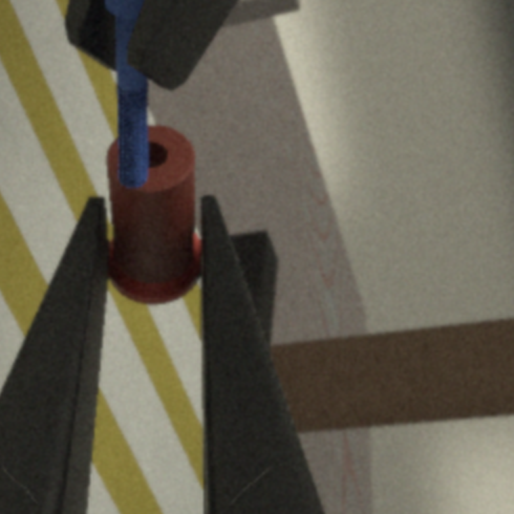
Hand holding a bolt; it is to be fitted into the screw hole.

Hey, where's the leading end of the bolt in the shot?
[133, 177]
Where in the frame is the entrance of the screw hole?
[150, 154]
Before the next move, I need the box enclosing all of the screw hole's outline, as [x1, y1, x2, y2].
[133, 142, 168, 168]
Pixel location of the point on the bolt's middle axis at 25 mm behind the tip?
[132, 34]
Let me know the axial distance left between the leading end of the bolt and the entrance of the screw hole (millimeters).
0 mm
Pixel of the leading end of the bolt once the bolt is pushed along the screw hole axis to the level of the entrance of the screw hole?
[133, 179]
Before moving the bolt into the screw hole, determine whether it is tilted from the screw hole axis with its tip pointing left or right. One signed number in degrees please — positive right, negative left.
-2
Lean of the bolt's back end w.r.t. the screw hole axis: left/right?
right
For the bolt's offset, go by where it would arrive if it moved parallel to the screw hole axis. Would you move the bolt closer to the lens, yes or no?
No
